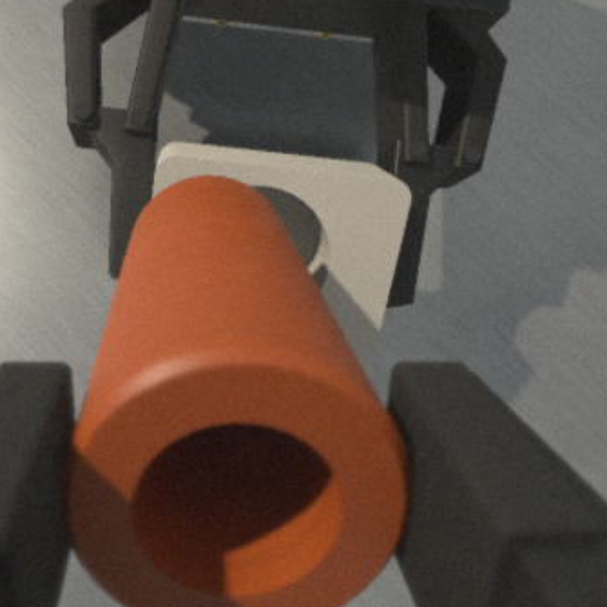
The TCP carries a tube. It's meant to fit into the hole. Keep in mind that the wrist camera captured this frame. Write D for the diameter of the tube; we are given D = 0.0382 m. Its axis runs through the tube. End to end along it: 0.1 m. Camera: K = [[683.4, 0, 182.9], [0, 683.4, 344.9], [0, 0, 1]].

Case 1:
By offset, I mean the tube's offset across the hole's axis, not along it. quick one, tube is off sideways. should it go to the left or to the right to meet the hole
to the right
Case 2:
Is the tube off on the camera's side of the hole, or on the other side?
the camera's side
